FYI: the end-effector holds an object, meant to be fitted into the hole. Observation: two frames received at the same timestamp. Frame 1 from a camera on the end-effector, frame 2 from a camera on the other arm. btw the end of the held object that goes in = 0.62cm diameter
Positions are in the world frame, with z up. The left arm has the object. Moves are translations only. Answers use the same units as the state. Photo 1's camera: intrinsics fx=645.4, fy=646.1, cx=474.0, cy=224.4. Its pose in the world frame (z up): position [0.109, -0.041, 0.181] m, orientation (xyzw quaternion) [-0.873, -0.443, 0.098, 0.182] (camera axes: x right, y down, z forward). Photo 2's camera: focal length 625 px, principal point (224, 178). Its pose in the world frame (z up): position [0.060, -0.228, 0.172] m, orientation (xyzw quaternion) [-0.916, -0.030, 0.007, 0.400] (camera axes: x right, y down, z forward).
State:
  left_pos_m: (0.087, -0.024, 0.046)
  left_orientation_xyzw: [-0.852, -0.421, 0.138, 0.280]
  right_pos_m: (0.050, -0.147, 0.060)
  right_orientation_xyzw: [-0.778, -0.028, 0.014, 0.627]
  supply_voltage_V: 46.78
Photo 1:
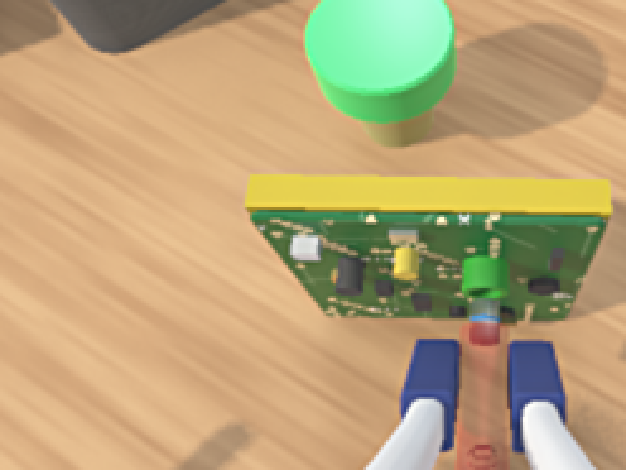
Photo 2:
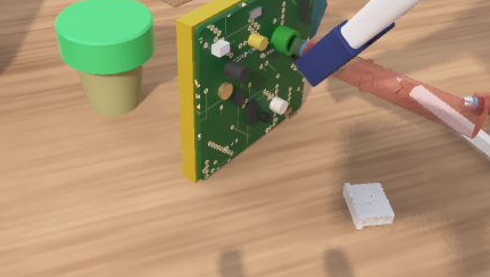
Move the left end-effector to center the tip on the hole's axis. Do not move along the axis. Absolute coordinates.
(0.087, -0.024, 0.046)
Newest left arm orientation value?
[-0.852, -0.421, 0.138, 0.280]
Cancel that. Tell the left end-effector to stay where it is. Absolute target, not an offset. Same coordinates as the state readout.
(0.087, -0.024, 0.046)
